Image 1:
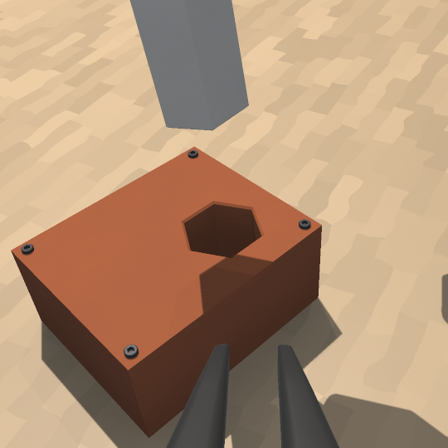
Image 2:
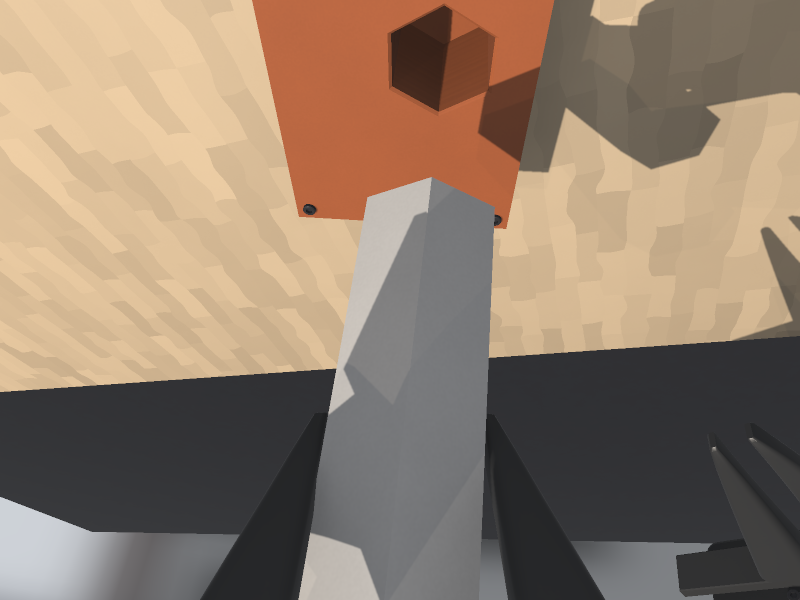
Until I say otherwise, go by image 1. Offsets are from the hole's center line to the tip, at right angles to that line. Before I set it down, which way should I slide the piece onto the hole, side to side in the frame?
Right
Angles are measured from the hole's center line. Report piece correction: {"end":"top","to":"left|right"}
{"end":"top","to":"right"}
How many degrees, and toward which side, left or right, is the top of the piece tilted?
6 degrees, left
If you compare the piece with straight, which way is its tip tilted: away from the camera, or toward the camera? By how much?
Away from the camera, 2 degrees
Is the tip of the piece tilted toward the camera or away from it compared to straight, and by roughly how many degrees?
Away from the camera, 2°
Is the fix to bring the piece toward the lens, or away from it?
Away from the lens, 2.0 mm.
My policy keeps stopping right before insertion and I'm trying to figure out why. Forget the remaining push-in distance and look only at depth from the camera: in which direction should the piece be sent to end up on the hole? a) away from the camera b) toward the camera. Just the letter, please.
a
